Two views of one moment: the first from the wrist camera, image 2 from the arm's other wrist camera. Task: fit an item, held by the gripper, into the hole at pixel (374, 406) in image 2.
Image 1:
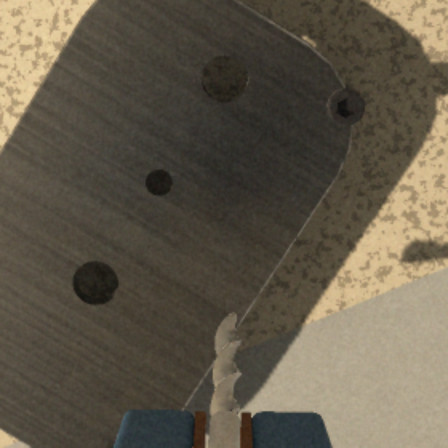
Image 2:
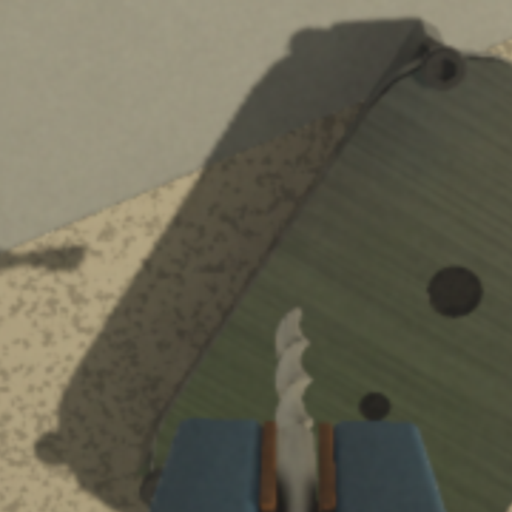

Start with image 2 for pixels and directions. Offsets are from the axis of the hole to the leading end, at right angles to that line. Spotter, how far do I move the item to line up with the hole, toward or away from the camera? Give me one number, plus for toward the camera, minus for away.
-19.9 mm
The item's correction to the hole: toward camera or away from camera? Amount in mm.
Away from camera, 19.9 mm.
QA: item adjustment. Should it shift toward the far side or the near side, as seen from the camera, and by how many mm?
Far side, 19.9 mm
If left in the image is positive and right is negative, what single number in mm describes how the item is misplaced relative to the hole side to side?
+10.5 mm
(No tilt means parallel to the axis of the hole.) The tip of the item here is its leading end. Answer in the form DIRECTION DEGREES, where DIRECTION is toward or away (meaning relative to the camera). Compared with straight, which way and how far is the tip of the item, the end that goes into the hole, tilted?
away 2.0
